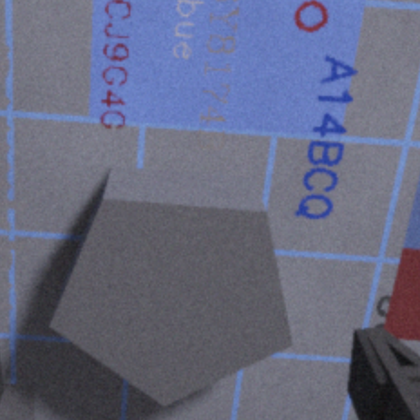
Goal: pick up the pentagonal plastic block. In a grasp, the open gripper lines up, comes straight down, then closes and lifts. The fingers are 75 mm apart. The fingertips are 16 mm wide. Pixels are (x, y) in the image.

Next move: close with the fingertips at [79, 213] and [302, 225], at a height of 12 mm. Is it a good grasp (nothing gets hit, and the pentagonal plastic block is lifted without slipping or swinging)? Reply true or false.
true
